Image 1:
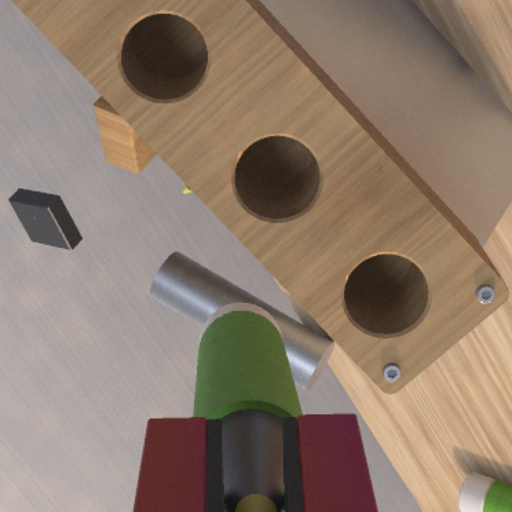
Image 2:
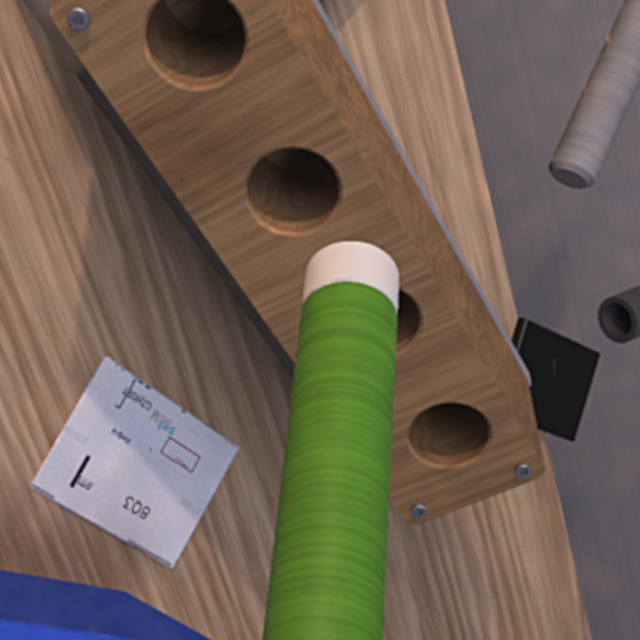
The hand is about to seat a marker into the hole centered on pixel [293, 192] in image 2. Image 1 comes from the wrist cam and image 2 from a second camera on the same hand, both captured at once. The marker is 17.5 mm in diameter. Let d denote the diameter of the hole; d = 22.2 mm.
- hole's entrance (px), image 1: (277, 178)
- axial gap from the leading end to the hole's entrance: 64.0 mm
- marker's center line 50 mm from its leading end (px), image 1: (245, 399)
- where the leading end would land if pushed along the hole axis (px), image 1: (239, 250)
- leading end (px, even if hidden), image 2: (352, 273)
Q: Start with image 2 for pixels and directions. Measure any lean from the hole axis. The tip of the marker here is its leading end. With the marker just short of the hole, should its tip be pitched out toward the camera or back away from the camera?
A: Back away from the camera
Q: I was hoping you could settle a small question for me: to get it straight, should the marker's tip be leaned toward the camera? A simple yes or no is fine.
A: No
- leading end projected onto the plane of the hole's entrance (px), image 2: (351, 126)
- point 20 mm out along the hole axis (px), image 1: (280, 199)
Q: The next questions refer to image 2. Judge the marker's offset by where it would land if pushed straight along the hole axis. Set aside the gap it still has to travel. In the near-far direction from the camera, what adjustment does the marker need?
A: Move it farther from the camera.
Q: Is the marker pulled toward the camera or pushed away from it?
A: pulled
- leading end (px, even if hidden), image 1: (240, 343)
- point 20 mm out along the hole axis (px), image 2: (289, 234)
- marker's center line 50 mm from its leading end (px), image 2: (335, 482)
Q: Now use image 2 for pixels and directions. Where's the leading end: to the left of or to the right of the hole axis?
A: right
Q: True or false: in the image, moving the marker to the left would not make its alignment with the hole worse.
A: True
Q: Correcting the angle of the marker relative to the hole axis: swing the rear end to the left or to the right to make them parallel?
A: right
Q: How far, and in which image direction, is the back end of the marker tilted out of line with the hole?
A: 3° to the left
